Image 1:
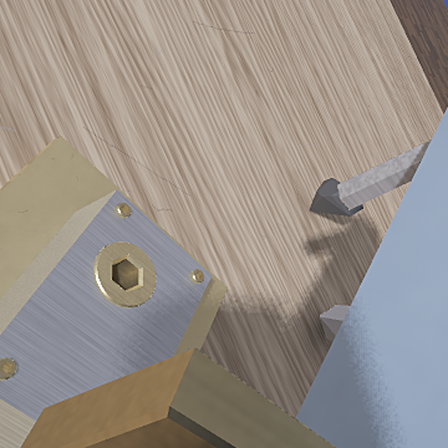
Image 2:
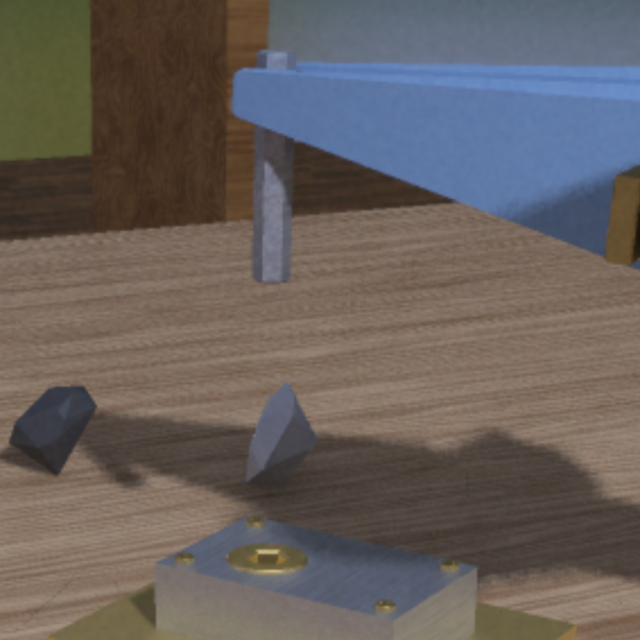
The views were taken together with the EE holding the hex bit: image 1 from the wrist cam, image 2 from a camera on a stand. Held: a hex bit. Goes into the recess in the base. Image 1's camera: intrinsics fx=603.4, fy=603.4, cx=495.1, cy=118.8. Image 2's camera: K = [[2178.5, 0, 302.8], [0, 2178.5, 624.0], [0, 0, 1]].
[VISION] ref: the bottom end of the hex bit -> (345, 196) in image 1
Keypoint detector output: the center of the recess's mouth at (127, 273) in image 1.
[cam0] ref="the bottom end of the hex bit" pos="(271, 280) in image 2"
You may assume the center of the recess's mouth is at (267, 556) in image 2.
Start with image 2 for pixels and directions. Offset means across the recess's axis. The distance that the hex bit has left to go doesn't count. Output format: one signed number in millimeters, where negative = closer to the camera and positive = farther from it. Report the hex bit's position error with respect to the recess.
17
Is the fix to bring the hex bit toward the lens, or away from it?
Toward the lens, 17 mm.
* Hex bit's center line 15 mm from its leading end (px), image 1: (386, 176)
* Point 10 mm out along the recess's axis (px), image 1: (152, 261)
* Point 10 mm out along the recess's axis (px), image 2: (267, 520)
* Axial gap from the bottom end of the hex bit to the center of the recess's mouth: 70 mm
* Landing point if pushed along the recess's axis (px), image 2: (266, 535)
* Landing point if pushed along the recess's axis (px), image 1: (172, 280)
